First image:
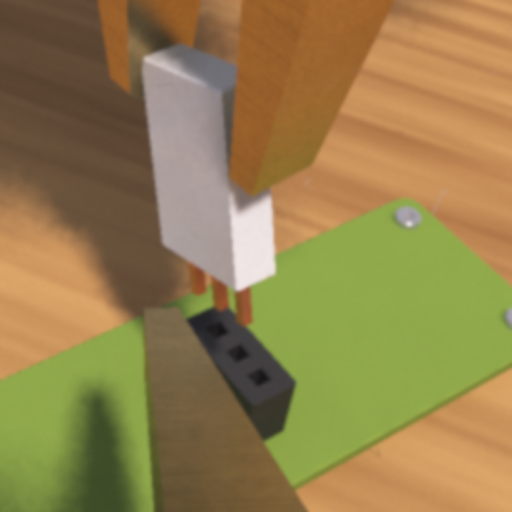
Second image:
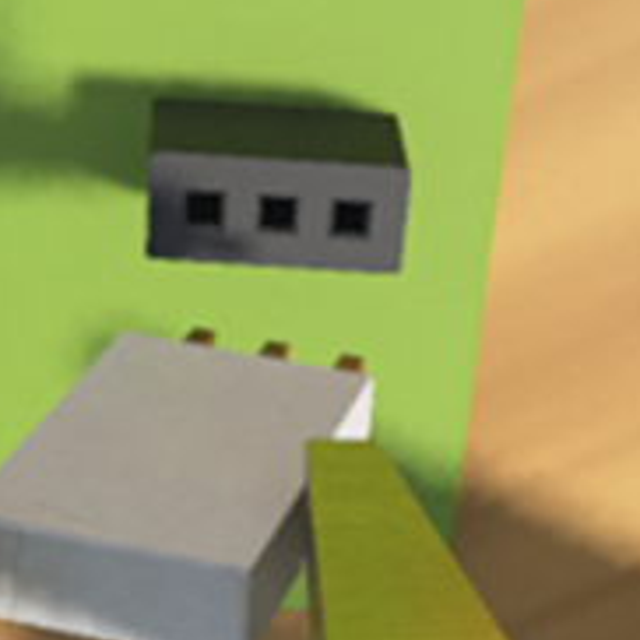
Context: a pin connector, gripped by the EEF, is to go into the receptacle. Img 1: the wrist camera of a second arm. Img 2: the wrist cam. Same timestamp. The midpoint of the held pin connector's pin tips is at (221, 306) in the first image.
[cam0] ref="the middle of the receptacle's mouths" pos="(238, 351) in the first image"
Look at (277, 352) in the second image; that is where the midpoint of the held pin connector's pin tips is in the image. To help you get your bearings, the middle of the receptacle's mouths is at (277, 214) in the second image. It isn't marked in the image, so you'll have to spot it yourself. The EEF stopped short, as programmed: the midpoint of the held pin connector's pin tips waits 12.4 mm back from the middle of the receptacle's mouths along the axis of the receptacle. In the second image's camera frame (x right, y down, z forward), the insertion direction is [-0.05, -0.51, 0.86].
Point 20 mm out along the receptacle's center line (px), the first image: (256, 254)
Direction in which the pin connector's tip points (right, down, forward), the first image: [0.11, 0.81, 0.58]
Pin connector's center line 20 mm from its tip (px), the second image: (180, 482)
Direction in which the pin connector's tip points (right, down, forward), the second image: [0.26, -0.46, 0.85]
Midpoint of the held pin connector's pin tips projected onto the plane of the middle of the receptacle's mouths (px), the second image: (272, 276)
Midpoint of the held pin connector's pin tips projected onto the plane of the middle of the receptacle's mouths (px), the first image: (211, 364)
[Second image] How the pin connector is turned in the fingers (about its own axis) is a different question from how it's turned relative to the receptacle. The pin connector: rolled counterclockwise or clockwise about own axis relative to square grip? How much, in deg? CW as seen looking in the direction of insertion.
5° clockwise
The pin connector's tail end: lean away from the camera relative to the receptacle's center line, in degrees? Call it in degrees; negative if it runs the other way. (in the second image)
-3
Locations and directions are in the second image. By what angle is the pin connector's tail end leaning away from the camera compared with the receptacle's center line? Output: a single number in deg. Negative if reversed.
-3
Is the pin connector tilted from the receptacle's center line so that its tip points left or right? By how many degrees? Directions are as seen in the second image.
18° right
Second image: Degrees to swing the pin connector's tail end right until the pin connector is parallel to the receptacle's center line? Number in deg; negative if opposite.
+18
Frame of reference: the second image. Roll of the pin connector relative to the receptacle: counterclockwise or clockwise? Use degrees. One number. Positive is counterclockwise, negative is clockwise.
+1
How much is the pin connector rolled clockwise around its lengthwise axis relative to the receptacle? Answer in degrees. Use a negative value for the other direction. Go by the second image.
-1
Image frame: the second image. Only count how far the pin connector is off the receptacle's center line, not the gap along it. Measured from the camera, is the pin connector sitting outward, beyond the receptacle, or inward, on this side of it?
Outward
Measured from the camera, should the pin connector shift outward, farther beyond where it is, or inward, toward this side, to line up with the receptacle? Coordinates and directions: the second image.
Inward
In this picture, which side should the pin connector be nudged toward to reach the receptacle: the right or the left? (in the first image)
It should be nudged toward the right.
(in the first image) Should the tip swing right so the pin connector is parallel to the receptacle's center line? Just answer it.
No
